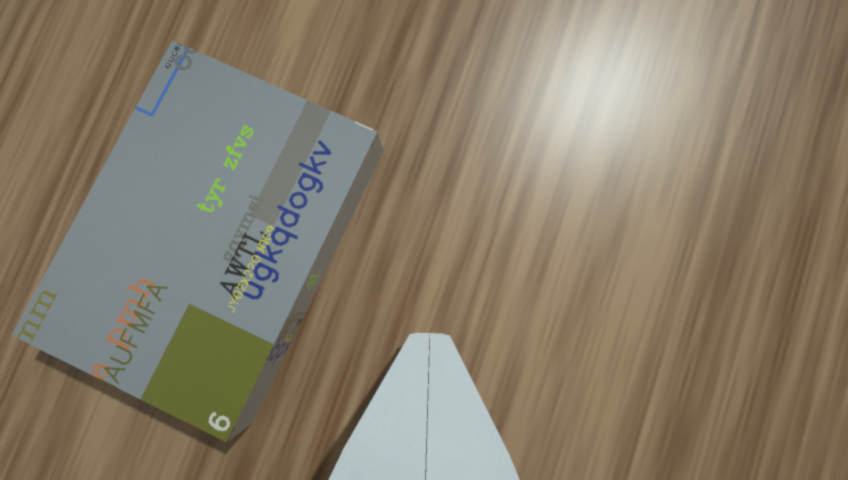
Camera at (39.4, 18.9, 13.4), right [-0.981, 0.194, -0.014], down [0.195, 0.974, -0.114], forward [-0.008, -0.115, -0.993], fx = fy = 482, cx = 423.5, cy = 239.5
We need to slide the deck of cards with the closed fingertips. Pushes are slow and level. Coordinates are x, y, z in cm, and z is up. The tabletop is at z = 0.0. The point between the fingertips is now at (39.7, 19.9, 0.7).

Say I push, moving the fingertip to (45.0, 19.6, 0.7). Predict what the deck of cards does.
It slides, and turns clockwise by about 20° (seen from above).

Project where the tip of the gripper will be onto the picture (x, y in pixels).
(227, 365)

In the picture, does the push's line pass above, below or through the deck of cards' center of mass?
Below it

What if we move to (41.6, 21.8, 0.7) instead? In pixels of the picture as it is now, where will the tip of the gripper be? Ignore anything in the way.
(369, 426)

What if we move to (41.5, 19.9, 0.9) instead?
(359, 352)
